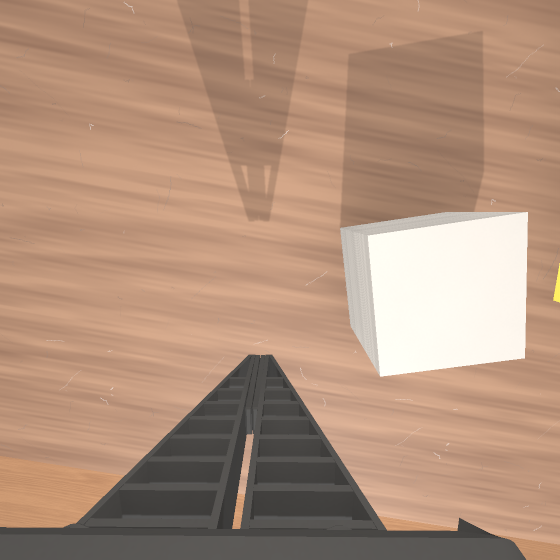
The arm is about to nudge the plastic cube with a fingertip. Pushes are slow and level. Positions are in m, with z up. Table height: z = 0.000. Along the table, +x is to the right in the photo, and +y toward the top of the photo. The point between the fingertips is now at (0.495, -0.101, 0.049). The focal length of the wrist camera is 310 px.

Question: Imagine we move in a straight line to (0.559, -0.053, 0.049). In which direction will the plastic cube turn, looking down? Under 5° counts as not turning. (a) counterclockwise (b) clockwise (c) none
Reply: b

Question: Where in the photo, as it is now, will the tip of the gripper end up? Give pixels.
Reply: (421, 252)

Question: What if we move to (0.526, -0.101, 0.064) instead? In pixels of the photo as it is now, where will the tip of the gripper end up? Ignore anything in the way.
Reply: (340, 385)

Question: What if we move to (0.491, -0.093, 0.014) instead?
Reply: (257, 319)

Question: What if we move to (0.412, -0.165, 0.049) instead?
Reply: (86, 489)

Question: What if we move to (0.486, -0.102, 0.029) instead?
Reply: (245, 348)
